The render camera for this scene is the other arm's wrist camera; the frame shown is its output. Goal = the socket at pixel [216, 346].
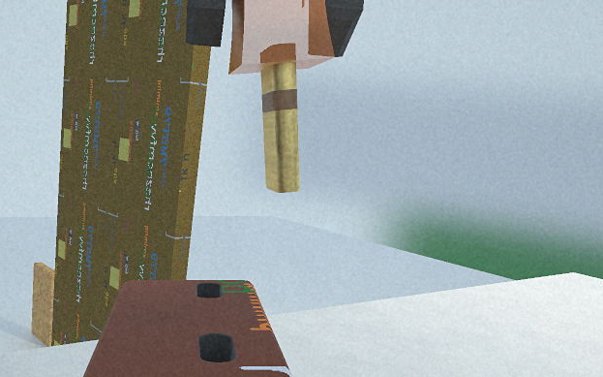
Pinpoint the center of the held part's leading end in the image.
x=282, y=189
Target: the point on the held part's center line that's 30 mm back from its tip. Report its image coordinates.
x=275, y=15
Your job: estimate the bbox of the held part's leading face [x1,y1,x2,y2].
[267, 186, 298, 192]
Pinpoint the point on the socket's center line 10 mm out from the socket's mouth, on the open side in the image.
x=217, y=294
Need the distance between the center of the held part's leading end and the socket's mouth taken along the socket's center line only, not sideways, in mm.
28 mm
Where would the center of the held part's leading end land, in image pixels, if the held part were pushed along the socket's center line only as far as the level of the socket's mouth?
x=276, y=330
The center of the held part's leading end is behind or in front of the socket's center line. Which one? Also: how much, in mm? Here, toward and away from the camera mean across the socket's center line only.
behind, 11 mm
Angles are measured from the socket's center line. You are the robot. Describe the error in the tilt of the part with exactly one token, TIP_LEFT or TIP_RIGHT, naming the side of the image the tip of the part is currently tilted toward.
TIP_RIGHT
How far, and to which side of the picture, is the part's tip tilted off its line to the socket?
4° to the right
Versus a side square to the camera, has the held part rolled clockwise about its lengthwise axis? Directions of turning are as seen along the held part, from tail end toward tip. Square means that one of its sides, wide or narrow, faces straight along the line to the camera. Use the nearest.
no
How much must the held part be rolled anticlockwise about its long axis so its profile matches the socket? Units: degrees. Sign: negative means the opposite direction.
-4
